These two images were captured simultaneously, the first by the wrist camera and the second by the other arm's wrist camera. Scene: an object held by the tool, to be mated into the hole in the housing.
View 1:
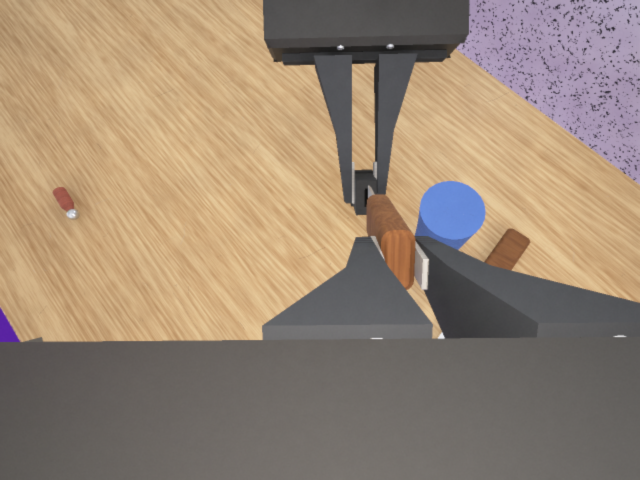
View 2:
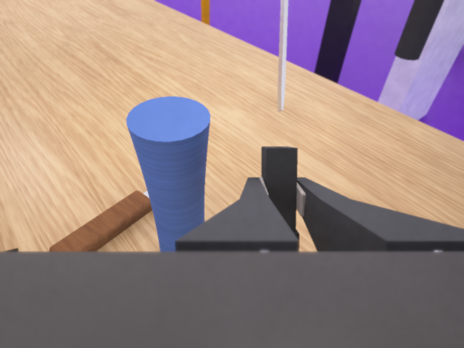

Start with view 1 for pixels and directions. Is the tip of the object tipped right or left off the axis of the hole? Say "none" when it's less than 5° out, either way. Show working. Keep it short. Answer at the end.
Tip at (368, 194)
50 mm back along its center line: (375, 209)
If it were straight, that would be at (376, 209)
The difference has a component of 1.7 px left
At about 1.83 px/mm, that's 1.7 / 1.83 = 0.9 mm
Its tail end leans asin(0.9 / 50) = 1° that way, so its tip points right
Answer: none
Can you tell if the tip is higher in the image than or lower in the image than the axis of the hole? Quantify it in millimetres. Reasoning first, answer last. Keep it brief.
Tip at (368, 194), hole at (366, 197)
Gap along the axis ≈ 17.4 mm
Pushed straight in, it lands at (366, 190)
Its miss has a component of 7.5 px toward the top of the picture
Scale that way ≈ 1.42 px/mm
Offset = 7.5 / 1.42 = 5.3 mm
Answer: 5.3 mm higher
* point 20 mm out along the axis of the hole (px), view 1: (369, 202)
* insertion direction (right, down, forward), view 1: [0.02, -0.26, 0.96]
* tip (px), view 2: (280, 111)
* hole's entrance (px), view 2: (278, 147)
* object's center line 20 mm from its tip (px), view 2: (281, 68)
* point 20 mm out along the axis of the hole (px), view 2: (278, 106)
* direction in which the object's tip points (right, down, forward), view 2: [-0.02, 0.99, 0.11]
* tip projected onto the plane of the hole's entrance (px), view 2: (279, 147)
